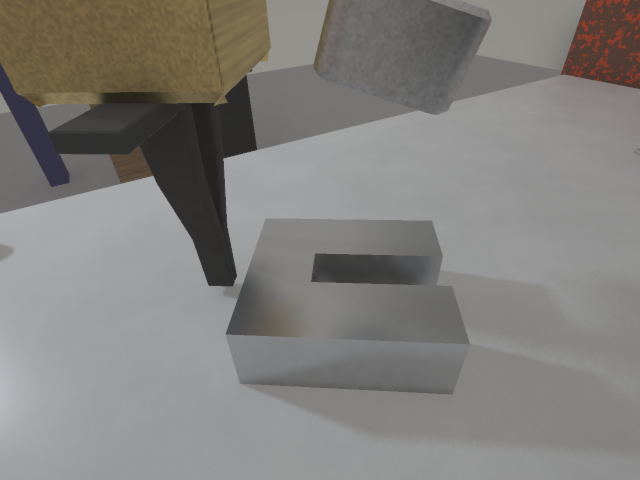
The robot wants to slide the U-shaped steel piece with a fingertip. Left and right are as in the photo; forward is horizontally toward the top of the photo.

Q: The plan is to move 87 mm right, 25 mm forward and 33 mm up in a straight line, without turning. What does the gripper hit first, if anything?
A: The U-shaped steel piece
